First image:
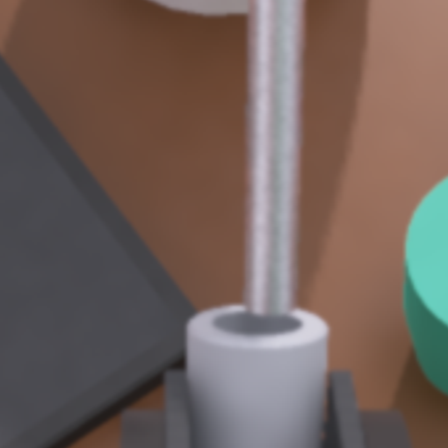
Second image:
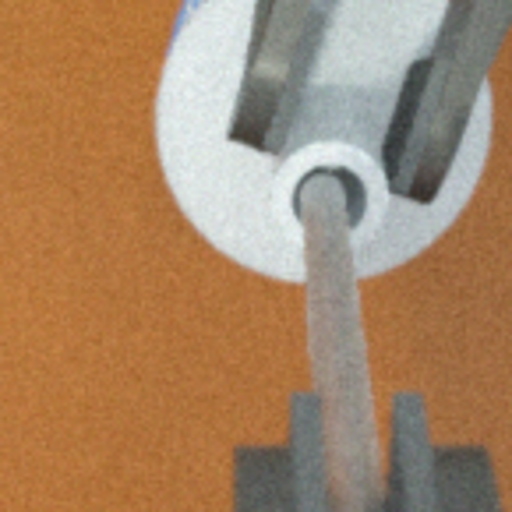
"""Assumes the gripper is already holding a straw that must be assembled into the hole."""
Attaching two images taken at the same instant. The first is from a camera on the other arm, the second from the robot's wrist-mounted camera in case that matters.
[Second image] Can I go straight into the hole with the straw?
Yes. It's lined up and straight, so slide it straight in.
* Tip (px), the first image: (270, 307)
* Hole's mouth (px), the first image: (257, 322)
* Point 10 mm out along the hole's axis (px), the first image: (259, 215)
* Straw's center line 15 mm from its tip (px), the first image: (273, 141)
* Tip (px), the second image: (322, 195)
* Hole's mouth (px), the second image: (329, 201)
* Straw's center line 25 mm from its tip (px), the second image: (328, 261)
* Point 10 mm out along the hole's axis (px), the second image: (331, 225)
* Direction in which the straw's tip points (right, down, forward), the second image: [0.05, -0.41, 0.91]
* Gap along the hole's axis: 0.002 m
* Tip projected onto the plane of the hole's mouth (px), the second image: (322, 191)
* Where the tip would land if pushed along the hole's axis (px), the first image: (269, 325)
